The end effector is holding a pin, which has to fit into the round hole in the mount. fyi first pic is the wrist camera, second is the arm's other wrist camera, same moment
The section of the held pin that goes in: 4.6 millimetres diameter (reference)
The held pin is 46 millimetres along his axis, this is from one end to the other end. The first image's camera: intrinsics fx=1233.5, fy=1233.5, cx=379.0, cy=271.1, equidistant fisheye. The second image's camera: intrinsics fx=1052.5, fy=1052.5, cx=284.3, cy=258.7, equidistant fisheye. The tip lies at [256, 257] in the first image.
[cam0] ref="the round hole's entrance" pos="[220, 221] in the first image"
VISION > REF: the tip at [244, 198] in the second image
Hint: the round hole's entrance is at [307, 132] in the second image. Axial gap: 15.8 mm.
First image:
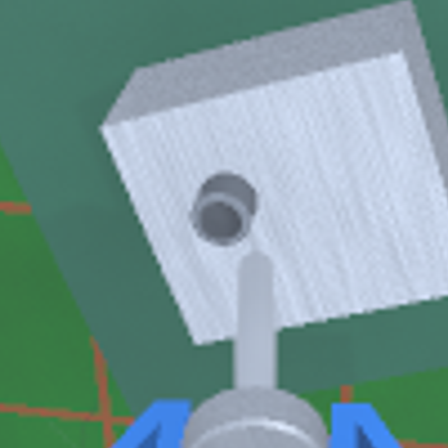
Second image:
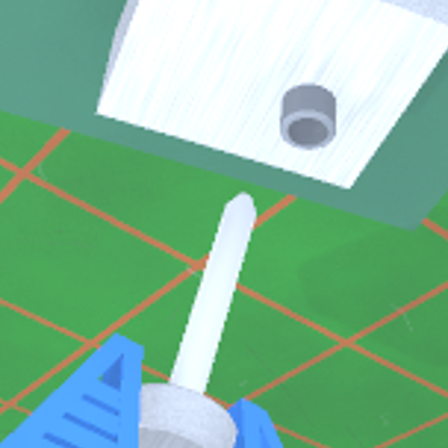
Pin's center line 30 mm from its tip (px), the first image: [255, 391]
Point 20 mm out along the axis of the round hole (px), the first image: [192, 298]
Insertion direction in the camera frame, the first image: [0.08, -0.54, 0.84]
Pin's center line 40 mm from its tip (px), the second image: [175, 422]
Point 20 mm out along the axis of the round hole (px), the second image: [304, 229]
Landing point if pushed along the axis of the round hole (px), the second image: [251, 122]
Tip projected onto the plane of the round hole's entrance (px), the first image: [274, 198]

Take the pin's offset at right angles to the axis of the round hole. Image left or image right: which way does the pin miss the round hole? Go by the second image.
Image left

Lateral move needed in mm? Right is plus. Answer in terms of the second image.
9.0 mm

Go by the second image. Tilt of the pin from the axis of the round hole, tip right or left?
Right

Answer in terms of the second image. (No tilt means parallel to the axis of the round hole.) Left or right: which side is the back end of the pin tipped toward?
Left

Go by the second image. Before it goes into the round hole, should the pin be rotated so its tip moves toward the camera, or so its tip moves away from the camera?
It should be rotated so its tip moves toward the camera.

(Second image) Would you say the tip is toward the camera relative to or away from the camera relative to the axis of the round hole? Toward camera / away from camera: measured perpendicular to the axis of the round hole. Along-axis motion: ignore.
Toward

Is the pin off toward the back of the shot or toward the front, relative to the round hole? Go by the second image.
Toward the front

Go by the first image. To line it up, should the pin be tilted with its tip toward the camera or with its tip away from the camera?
Tilt it 5° with its tip toward the camera.
